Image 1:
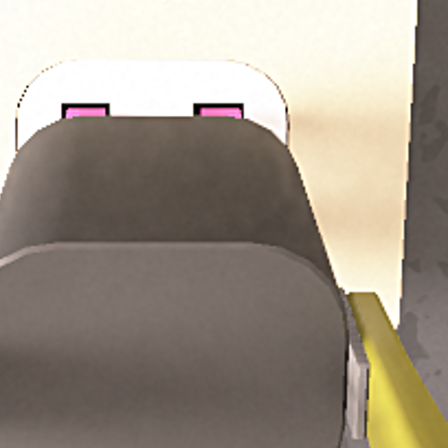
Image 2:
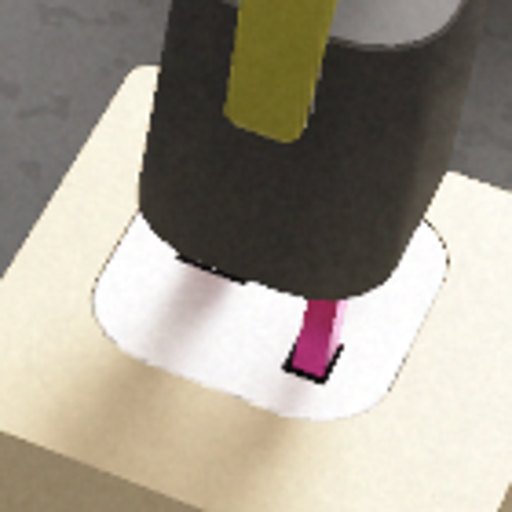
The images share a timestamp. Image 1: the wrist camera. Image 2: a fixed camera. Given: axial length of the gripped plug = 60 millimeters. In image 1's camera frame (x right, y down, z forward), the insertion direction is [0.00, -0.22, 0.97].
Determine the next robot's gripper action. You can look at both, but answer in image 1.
It's lined up and straight, so push it straight in.
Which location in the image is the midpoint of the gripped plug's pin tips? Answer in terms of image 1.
[153, 173]
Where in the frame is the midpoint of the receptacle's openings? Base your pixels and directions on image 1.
[152, 174]
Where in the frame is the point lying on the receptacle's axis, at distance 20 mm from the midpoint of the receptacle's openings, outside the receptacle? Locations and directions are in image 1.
[152, 227]
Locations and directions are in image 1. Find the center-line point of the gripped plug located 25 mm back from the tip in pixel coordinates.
[153, 241]
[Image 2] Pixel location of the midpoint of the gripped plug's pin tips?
[272, 279]
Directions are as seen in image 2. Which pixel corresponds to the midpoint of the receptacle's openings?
[271, 278]
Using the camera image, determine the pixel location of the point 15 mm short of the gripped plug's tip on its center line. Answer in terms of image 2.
[290, 195]
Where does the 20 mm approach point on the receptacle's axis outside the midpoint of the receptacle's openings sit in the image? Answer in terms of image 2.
[295, 165]
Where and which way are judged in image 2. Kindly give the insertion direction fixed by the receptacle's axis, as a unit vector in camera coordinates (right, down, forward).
[-0.07, 0.80, 0.59]
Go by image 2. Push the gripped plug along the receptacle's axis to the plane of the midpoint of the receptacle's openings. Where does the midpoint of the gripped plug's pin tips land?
[272, 280]
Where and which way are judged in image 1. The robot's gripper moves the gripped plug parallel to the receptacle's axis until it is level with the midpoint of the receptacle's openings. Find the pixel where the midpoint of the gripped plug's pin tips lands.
[153, 172]
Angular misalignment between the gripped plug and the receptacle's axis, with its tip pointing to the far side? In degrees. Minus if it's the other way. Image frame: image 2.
0
